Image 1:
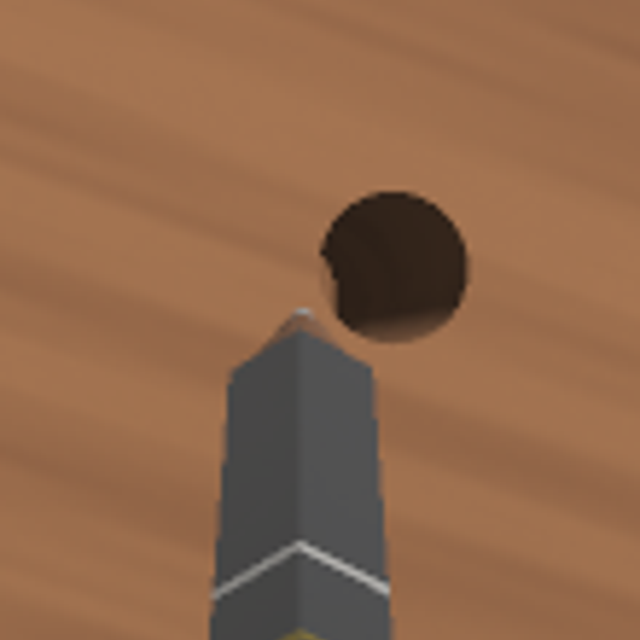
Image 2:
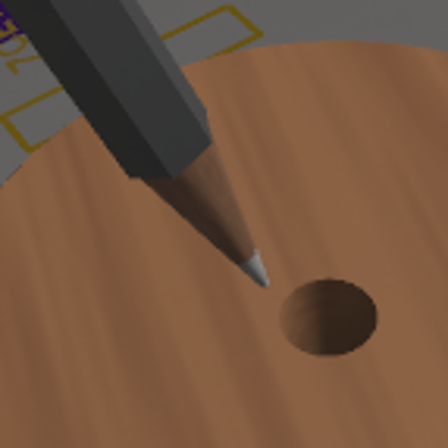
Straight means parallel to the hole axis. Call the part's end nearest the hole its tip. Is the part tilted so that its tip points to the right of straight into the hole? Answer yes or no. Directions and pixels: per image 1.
yes
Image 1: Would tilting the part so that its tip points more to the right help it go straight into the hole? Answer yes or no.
no
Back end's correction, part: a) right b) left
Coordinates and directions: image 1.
a
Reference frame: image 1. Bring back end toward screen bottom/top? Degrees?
Toward screen top, 16°
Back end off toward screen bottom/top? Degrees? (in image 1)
Toward screen bottom, 16°
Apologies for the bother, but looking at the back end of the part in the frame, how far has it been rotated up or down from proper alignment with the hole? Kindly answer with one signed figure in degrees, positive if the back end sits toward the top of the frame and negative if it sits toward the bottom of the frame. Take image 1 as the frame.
-16°
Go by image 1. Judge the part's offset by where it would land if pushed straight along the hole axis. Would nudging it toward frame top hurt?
No
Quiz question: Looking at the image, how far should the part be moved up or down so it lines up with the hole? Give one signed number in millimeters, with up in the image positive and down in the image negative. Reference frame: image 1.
+3.2 mm
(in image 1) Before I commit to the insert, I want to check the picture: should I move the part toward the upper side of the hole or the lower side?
Move it toward the upper side in the picture.
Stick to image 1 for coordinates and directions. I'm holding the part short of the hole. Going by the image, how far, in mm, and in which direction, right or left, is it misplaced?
6.5 mm, left
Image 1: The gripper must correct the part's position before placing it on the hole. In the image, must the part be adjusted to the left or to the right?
To the right
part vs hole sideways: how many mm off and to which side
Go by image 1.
6.5 mm, left
